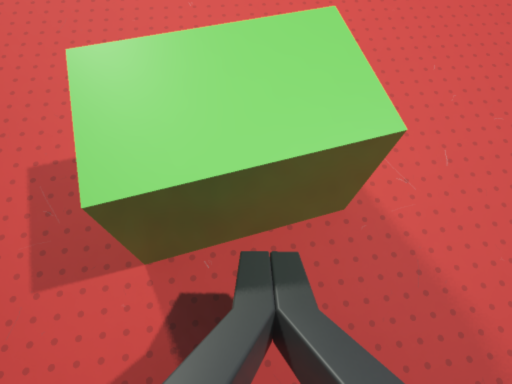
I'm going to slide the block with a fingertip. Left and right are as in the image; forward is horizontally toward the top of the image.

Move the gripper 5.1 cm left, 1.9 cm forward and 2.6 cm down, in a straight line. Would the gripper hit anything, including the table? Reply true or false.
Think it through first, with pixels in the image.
Path of the gripper's tip: (268, 268) to (138, 234)
Height above the table: 3.3 cm to 0.7 cm
After 3.0 cm, a finger hits the block at (171, 235).
Answer: true
